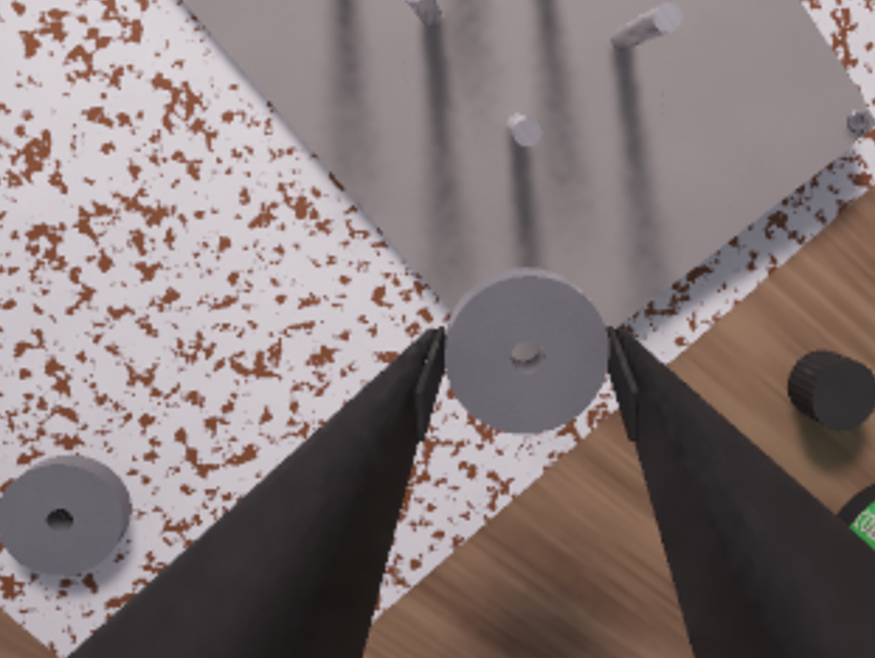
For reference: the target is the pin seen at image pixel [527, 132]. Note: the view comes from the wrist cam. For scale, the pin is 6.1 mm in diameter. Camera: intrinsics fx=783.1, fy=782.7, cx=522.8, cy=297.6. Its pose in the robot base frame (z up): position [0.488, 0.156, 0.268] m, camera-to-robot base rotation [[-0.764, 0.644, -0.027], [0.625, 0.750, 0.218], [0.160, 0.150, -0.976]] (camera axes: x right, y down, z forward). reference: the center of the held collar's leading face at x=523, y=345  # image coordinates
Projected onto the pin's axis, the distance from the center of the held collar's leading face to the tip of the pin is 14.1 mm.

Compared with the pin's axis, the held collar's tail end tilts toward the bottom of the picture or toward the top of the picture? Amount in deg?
0.3 degrees up

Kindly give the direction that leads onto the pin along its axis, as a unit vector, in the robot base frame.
[-0.15, 0.00, -0.99]

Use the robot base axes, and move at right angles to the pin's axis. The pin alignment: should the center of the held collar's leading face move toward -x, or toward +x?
-x

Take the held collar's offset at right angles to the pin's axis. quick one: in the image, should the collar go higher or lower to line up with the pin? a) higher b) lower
a

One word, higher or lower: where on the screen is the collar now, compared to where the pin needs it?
lower

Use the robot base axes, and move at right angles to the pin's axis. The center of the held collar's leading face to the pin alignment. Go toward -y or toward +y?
-y

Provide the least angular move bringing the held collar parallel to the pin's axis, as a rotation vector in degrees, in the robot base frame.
[2, 3, 0]

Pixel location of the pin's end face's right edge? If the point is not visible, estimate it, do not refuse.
x=541, y=132

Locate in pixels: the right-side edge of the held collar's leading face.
x=601, y=342

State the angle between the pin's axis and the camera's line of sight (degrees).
3.6

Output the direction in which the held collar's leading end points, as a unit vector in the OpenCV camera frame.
[-0.11, -0.24, 0.97]

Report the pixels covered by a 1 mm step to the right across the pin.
4.5

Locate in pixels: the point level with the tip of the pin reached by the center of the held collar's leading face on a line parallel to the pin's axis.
x=521, y=327

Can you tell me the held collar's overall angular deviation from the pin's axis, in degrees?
3.4
